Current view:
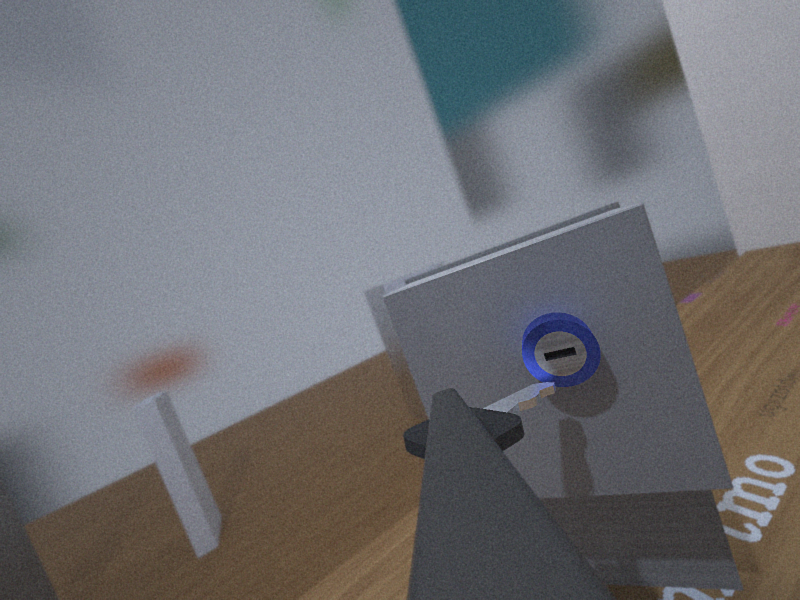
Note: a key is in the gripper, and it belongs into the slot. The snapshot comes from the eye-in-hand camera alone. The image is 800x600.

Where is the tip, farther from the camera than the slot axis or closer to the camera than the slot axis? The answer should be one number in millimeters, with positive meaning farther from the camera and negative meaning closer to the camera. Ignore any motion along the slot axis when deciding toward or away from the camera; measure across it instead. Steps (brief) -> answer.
Tip at [551, 386], slot at [559, 353]
Gap along the axis ≈ 2.2 mm
Pushed straight in, it lands at [550, 383]
Its miss has a component of 28.1 px farther from the camera
Scale that way ≈ 2.98 px/mm
Offset = 28.1 / 2.98 = 9.4 mm
Answer: 9.4
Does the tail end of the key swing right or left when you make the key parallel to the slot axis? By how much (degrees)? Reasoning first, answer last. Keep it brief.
Tip at [551, 386]
50 mm back along its center line: [435, 446]
If it were straight, that would be at [572, 509]
The difference has a component of 130.1 px left
At about 4.95 px/mm, that's 130.1 / 4.95 = 26.3 mm
Its tail end leans asin(26.3 / 50) = 32° that way, so its tip points right
Answer: Right, 32 degrees
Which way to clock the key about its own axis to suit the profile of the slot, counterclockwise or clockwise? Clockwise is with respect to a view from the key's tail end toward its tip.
Counterclockwise
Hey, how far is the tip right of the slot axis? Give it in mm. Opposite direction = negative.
-4.5
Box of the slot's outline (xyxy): [543, 346, 576, 361]
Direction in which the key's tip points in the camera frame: [0.81, -0.13, 0.58]
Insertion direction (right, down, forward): [0.35, -0.20, 0.92]
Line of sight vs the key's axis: 36 degrees
